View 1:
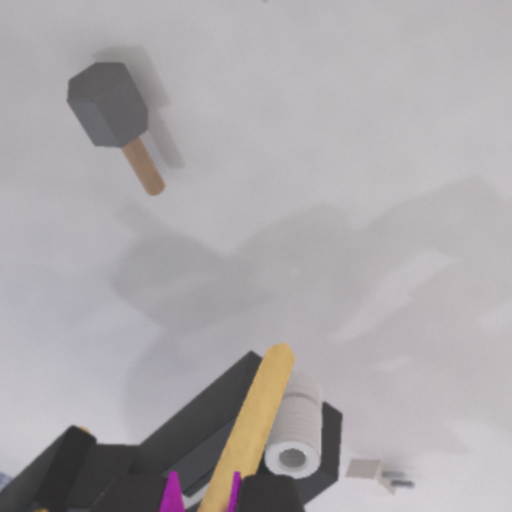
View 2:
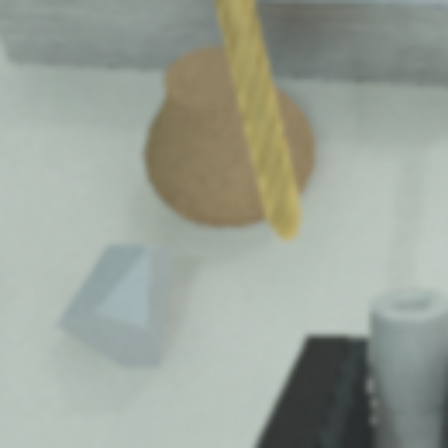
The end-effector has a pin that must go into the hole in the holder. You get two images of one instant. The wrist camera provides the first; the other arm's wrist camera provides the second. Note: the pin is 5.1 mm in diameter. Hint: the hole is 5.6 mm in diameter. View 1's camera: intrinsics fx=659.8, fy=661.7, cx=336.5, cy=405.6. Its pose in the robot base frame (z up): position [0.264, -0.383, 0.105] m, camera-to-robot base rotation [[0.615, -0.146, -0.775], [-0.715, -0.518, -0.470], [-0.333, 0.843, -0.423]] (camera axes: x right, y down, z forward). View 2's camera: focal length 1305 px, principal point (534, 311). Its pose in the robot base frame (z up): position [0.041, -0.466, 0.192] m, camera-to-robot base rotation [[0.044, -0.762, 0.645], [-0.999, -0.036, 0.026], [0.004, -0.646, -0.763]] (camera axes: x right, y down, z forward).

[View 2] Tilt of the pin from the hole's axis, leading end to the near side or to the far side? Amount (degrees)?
1 degree to the far side
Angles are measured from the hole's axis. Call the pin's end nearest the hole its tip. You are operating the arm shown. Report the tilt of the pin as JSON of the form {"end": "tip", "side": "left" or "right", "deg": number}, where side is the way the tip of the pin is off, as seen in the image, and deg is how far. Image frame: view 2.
{"end": "tip", "side": "right", "deg": 9}
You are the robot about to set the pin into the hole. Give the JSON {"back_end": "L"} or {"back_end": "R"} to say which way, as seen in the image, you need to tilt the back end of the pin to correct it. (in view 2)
{"back_end": "R"}
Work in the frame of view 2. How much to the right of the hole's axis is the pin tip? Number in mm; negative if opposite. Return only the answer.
-16.3
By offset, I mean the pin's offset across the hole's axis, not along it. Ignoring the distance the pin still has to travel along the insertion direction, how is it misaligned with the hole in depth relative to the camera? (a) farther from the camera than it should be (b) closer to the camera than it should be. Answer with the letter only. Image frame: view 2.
a
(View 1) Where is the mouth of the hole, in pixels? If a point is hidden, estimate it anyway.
(292, 460)
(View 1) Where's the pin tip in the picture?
(283, 348)
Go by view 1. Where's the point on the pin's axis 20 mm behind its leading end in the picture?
(256, 418)
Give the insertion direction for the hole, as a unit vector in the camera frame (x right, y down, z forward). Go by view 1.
[0.00, -0.64, 0.76]
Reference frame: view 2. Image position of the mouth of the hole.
(410, 301)
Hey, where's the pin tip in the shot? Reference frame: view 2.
(289, 237)
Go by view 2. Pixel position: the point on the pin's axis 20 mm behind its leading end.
(258, 105)
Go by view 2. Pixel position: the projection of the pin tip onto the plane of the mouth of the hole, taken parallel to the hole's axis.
(290, 253)
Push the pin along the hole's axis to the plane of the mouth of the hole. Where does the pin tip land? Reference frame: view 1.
(284, 340)
